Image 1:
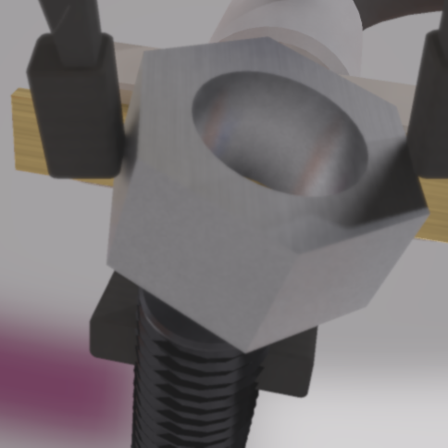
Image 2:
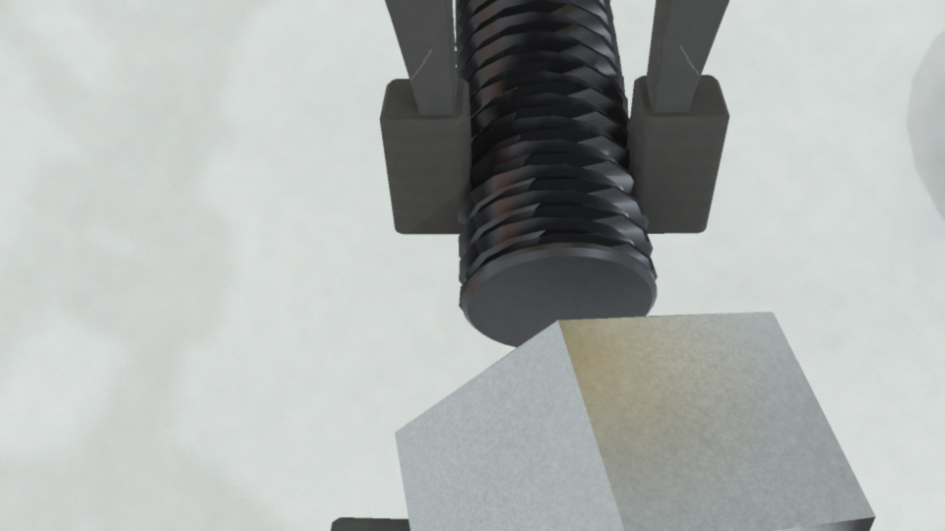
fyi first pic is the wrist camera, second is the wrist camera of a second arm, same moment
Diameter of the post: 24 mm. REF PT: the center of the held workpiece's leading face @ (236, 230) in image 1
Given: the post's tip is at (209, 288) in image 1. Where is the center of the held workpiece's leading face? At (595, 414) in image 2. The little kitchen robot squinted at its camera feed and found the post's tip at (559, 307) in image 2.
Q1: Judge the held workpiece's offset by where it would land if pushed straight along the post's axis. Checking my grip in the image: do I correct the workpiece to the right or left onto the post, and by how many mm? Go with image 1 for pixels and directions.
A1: Left, 3 mm
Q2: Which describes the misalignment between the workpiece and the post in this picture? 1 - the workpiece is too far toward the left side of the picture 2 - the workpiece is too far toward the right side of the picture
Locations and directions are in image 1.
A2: 2
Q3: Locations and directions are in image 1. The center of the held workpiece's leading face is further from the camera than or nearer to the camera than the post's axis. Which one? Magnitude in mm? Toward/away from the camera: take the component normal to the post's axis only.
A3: 0 mm
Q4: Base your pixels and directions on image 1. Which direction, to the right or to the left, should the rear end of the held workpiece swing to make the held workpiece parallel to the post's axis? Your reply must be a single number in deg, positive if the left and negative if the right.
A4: 11
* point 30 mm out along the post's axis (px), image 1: (228, 149)
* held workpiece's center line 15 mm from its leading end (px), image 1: (268, 158)
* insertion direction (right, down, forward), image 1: [-0.08, 0.71, 0.70]
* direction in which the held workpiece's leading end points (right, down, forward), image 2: [-0.20, -0.79, 0.58]
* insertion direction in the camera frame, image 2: [-0.02, -0.83, 0.55]
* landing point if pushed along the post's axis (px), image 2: (583, 303)
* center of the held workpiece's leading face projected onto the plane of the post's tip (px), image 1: (226, 288)
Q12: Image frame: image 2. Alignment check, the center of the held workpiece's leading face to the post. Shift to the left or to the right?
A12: left
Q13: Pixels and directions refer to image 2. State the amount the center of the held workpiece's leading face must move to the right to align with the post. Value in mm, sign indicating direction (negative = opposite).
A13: -3
